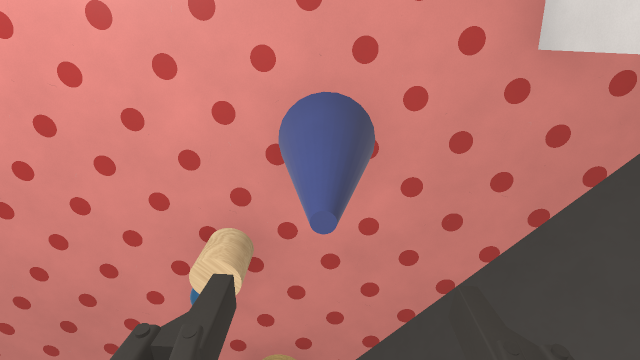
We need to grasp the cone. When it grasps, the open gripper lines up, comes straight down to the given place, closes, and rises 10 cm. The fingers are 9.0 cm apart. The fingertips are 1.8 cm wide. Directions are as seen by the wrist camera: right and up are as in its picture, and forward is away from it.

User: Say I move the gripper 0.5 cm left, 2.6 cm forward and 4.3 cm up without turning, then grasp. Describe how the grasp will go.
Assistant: It's held firmly, and lifts cleanly.
